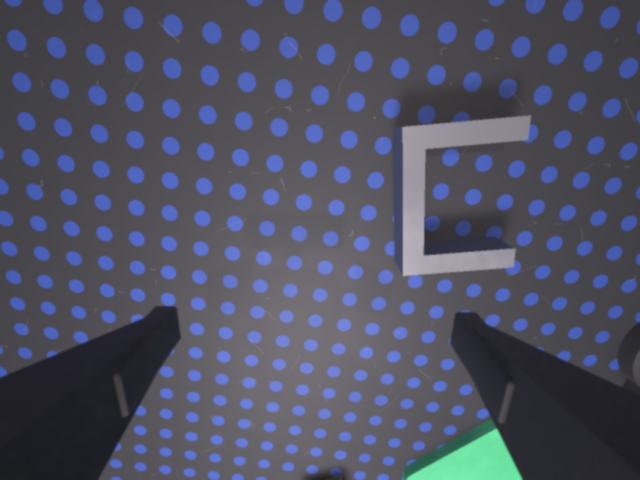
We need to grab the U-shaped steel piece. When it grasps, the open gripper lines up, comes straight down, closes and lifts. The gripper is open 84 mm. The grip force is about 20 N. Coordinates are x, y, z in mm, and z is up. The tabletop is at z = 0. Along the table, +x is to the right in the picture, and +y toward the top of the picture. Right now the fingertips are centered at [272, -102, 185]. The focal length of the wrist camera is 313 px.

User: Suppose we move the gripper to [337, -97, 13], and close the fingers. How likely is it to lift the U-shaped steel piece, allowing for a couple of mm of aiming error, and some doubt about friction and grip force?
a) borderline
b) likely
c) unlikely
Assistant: b
